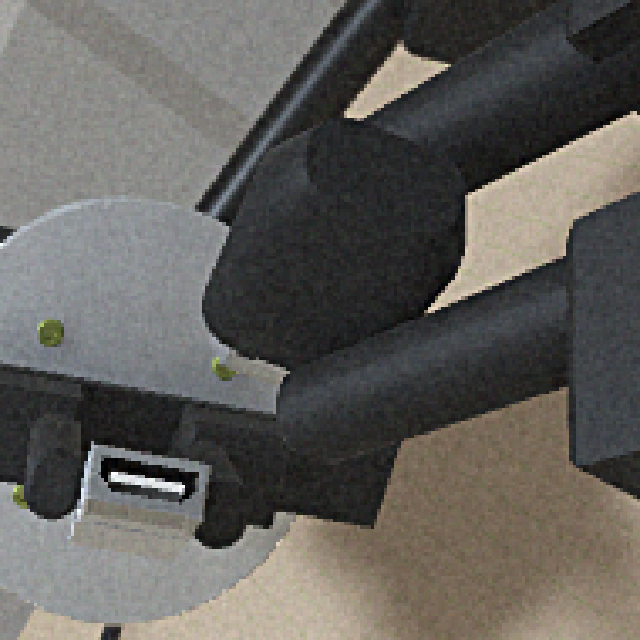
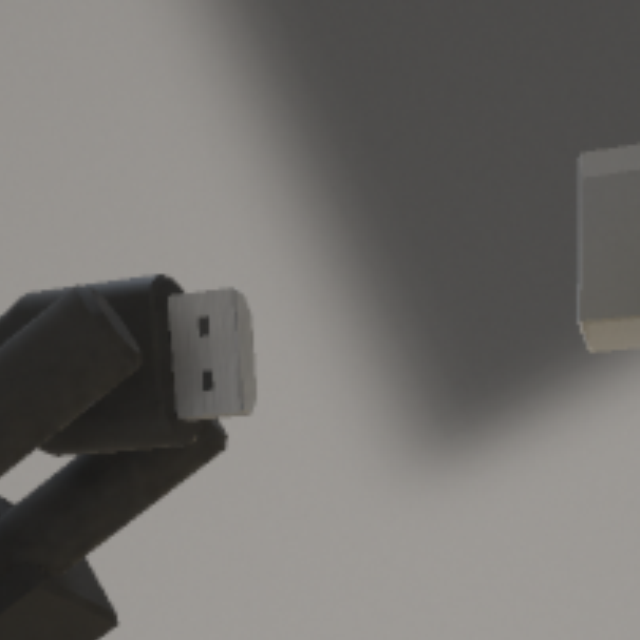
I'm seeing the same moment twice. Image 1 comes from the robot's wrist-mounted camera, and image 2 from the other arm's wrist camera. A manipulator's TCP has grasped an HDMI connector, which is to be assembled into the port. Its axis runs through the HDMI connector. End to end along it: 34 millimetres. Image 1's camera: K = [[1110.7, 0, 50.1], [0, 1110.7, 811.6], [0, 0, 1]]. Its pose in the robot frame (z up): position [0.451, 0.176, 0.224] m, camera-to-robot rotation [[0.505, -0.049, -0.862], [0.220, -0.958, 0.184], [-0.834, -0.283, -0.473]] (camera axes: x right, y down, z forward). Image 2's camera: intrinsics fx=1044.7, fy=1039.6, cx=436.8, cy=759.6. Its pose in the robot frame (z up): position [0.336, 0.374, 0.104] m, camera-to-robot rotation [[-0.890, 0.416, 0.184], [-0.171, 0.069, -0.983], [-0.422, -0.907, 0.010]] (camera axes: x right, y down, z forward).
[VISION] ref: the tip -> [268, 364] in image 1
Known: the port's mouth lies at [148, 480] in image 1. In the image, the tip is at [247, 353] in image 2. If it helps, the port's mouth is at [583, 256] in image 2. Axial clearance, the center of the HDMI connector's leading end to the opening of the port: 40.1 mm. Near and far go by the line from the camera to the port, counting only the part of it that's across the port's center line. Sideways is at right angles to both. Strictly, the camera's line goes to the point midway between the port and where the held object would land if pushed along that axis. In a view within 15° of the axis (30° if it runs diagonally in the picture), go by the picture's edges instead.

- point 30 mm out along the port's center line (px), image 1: [191, 393]
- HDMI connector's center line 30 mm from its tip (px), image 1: [367, 203]
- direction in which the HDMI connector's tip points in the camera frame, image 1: [-0.09, 0.05, 0.99]
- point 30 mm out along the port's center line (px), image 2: [326, 289]
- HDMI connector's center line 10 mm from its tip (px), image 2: [172, 362]
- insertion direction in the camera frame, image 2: [0.96, 0.01, -0.28]
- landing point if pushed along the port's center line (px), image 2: [582, 315]
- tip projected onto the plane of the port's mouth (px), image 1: [191, 487]
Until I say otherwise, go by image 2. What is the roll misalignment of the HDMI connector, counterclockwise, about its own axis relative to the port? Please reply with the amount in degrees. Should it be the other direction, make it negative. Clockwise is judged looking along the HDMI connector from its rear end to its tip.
-11
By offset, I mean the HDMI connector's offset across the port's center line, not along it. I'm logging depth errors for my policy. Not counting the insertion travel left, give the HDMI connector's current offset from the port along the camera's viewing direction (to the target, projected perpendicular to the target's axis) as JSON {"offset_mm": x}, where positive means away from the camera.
{"offset_mm": -2.9}
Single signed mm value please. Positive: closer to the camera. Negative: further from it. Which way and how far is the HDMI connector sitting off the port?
2.9
